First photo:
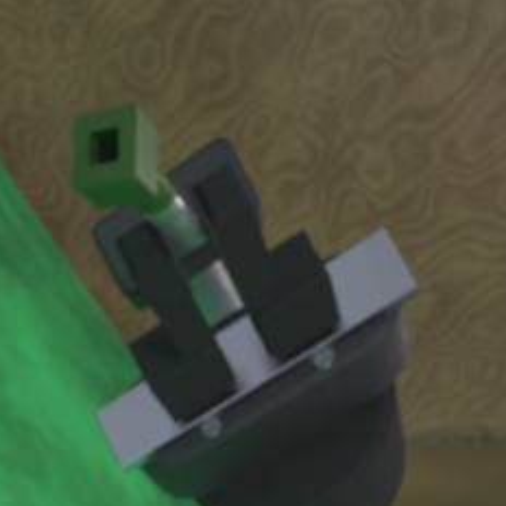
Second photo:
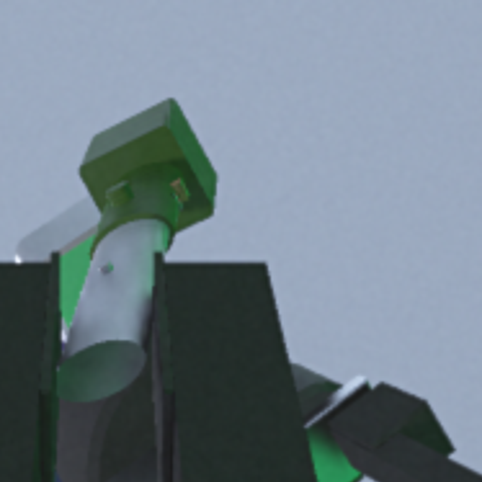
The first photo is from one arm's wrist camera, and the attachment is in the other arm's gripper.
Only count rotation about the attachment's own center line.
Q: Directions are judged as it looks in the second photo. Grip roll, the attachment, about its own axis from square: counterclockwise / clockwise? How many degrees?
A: counterclockwise, 29 degrees
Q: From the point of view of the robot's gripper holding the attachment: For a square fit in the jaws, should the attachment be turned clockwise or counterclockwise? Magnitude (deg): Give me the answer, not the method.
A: clockwise, 29 degrees
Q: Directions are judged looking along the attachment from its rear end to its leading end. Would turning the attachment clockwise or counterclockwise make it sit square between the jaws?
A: clockwise
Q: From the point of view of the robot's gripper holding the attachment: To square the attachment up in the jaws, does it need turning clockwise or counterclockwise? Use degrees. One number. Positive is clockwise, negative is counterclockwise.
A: 29
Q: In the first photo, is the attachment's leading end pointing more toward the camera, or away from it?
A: toward
